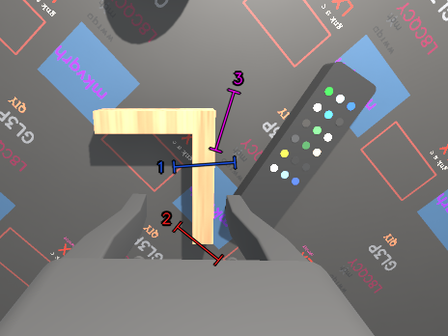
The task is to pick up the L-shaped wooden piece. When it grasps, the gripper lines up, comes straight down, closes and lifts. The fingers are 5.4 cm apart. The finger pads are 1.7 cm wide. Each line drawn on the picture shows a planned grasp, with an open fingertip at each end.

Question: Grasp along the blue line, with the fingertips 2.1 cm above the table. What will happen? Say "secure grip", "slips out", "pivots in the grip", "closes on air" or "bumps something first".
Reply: secure grip
